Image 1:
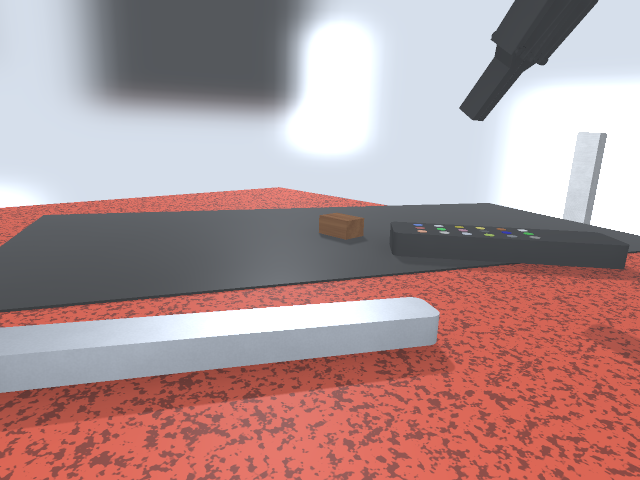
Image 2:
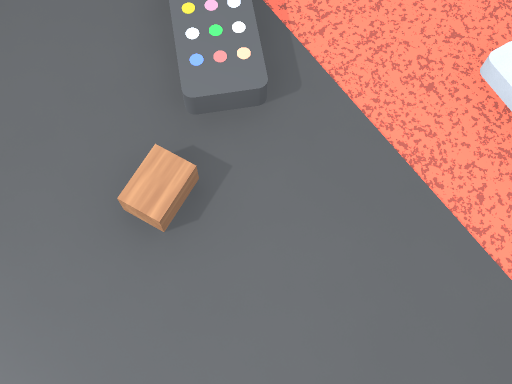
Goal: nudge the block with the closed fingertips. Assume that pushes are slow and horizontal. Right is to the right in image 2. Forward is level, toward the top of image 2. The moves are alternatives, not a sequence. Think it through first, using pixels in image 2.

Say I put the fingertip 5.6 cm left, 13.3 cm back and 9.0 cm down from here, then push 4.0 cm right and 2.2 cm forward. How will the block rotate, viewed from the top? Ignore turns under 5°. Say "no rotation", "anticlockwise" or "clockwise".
Center of mass: [159, 188]
Path: [80, 264] to [171, 218]
Looking along the push, its line passes 1.8 cm right of the center of mass.
Pushing on the right turns it counterclockwise.
Answer: anticlockwise

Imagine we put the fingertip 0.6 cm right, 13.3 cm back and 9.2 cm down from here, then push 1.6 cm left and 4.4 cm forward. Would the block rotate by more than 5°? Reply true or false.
Center of mass: [159, 188]
Path: [219, 265] to [186, 175]
Looking along the push, its line passes 1.4 cm right of the center of mass.
Pushing on the right turns it counterclockwise.
Answer: true
